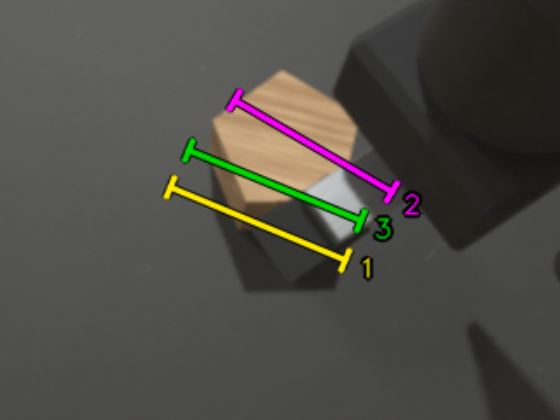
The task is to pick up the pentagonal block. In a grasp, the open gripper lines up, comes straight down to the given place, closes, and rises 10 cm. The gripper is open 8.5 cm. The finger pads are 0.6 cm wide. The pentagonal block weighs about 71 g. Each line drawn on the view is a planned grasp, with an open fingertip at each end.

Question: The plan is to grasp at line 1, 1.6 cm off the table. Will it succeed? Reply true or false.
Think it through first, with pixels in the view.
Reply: Open fingertips: [170, 187] and [345, 260]
Way in: clear.
The fingers overlap it by 2.7 cm from their tips.
They meet a corner or a slope.
That's too steep for friction to hold.
Answer: false
